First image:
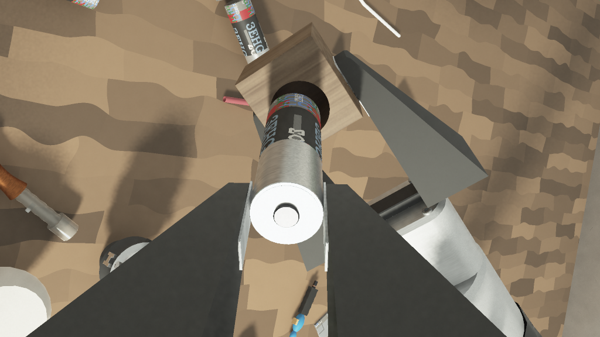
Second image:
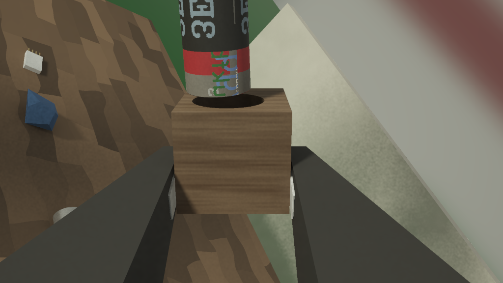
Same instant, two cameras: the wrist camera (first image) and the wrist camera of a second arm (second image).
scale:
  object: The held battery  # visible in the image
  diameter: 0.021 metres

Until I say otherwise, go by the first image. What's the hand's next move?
Tilt the held battery's back end 4 degrees to the near side, pivoting on its tip. Move the held battery 2.0 mm right and 2.4 mm to the near side. Then push it straight in.
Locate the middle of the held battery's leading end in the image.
(293, 117)
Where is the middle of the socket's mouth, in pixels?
(300, 109)
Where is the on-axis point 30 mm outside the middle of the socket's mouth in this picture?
(297, 135)
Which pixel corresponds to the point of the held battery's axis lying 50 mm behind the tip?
(289, 179)
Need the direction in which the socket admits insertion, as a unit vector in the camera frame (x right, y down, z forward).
[0.03, -0.40, 0.91]
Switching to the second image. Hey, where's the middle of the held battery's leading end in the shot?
(218, 89)
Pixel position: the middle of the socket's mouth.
(228, 100)
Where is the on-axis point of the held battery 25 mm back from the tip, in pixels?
(213, 10)
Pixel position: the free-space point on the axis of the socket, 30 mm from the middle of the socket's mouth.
(226, 5)
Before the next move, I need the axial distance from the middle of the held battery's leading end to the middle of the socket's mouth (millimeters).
3.6 mm
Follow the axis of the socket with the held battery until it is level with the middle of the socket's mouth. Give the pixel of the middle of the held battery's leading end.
(218, 100)
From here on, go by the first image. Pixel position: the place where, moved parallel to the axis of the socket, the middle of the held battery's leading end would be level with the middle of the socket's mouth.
(294, 115)
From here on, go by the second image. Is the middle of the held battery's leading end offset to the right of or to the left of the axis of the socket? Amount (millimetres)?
Left, 3.1 mm
